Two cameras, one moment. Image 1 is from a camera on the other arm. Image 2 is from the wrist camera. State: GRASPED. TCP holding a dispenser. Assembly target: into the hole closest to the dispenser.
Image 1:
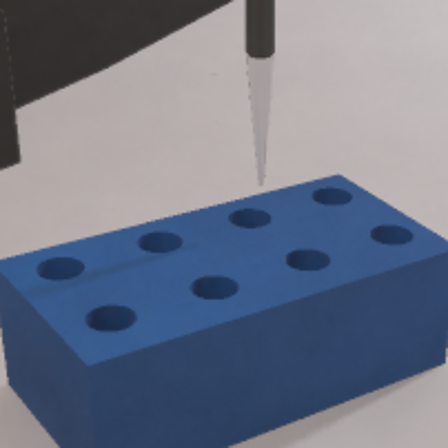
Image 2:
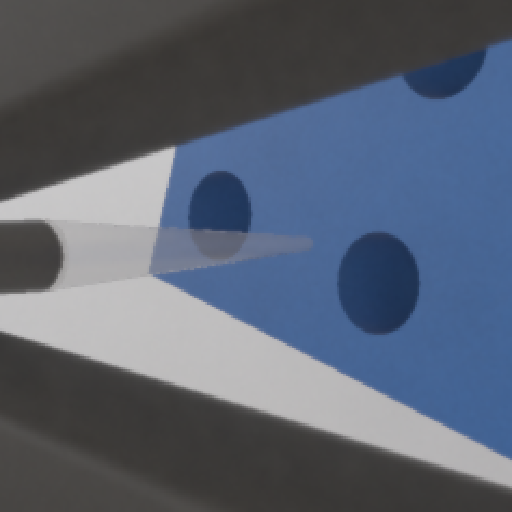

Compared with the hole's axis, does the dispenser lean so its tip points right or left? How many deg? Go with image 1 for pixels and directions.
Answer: 0.9° right

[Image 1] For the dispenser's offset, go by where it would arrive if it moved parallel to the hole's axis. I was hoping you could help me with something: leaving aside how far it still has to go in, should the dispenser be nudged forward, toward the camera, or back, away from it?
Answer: back

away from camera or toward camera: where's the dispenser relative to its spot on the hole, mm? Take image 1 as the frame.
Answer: toward camera, 3.8 mm

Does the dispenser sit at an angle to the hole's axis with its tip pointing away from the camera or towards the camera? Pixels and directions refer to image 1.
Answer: towards

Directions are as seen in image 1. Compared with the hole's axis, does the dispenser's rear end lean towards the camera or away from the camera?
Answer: away

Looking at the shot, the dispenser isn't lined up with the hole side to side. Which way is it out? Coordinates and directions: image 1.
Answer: Right

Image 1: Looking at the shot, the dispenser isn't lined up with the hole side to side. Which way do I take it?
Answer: Left
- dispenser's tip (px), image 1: [261, 185]
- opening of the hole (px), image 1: [250, 218]
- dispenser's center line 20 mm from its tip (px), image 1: [260, 113]
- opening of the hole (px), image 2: [377, 283]
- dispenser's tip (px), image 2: [308, 243]
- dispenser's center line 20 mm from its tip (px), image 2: [167, 250]
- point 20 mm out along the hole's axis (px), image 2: [247, 285]
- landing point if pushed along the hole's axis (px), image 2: [384, 243]
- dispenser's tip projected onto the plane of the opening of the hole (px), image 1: [260, 224]

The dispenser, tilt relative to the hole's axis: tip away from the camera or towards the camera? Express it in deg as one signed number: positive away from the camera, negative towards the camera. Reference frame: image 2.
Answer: -1.1

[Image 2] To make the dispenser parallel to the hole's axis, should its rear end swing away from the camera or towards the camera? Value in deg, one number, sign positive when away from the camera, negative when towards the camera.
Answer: -1.1

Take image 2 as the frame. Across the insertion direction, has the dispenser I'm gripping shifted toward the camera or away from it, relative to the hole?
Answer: It has shifted toward the camera.
